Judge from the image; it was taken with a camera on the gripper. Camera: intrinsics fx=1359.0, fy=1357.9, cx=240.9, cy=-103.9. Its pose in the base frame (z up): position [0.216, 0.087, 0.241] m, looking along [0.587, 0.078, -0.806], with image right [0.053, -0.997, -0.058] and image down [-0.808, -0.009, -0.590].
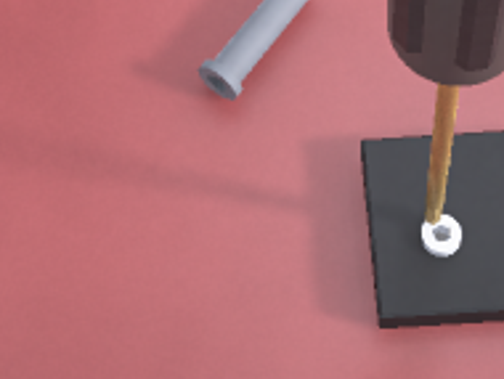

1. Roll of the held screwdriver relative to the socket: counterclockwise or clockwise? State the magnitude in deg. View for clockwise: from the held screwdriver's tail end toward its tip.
Can't tell exactly from this view: somewhere between 30 degrees clockwise and 8 degrees counterclockwise. I'd look again from closer, or from another side.
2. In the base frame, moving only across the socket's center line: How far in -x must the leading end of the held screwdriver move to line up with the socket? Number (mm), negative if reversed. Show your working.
Move right ≈ 1.9 mm, along [-0.17, -0.99, 0.00]
Move away from the camera ≈ -2.4 mm, along [0.99, -0.17, 0.00]
x: 1.9 × -0.17 + -2.4 × 0.99 = -2.7 mm
So: +2.7
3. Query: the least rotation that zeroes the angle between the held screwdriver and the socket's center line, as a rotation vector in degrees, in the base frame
[1, 7, 0]
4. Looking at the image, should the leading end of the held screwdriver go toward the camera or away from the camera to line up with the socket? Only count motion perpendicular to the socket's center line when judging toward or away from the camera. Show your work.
Tip at (432, 217), socket at (441, 232)
Gap along the axis ≈ 0.3 mm
Pushed straight in, it lands at (432, 218)
Its miss has a component of 12.8 px away from the camera
Scale that way ≈ 5.26 px/mm
Offset = 12.8 / 5.26 = 2.4 mm
So: Toward
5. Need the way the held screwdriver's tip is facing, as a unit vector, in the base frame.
[0.12, -0.02, -0.99]
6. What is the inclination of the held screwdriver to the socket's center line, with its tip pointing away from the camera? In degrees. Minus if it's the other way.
+7
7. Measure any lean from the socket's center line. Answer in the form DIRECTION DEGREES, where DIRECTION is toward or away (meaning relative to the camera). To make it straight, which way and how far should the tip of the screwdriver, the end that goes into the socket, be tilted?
toward 7
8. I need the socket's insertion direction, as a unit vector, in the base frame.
[0.00, 0.00, -1.00]
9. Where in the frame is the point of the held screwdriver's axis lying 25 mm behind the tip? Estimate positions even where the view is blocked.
(438, 173)
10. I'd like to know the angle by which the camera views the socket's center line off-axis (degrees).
23 degrees
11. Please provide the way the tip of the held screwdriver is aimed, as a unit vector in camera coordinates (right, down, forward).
[0.09, 0.49, 0.87]
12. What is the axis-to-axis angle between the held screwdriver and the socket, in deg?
7 degrees
